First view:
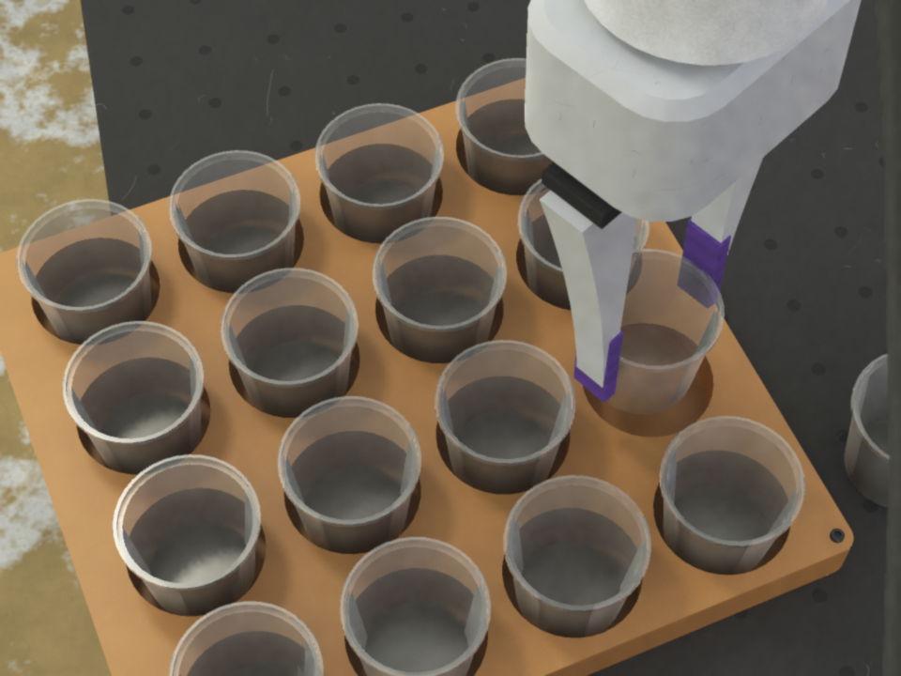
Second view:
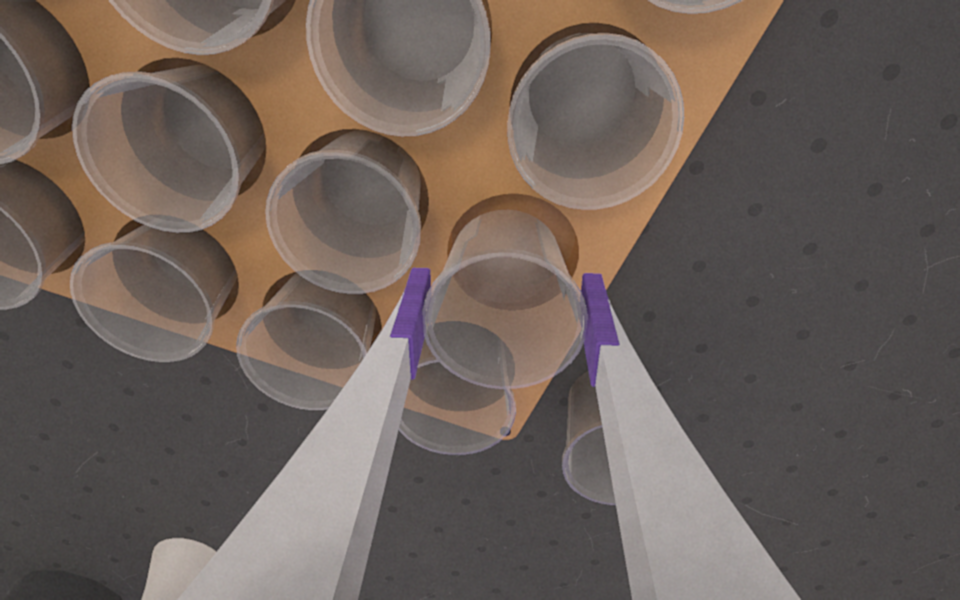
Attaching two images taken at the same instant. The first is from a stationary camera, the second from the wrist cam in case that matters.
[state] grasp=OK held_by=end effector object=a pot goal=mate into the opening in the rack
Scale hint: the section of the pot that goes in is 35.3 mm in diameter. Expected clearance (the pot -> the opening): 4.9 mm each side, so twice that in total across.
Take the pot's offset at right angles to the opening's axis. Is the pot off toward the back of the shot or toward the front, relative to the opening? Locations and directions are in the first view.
Toward the front
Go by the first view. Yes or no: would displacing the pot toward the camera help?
No
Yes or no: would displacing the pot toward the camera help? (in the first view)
No
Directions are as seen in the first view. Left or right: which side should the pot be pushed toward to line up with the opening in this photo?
right
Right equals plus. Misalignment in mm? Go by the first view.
-3.2 mm
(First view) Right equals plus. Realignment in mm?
3.2 mm
